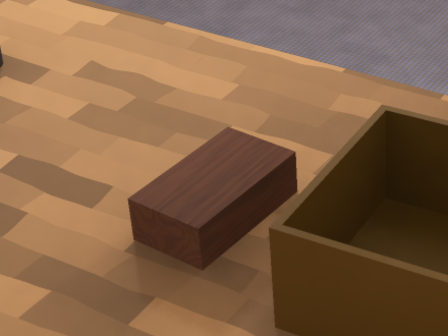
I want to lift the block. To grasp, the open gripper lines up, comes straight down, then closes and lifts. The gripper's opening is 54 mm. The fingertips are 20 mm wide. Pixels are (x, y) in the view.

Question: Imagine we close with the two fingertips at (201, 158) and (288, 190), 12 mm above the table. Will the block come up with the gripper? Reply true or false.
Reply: true
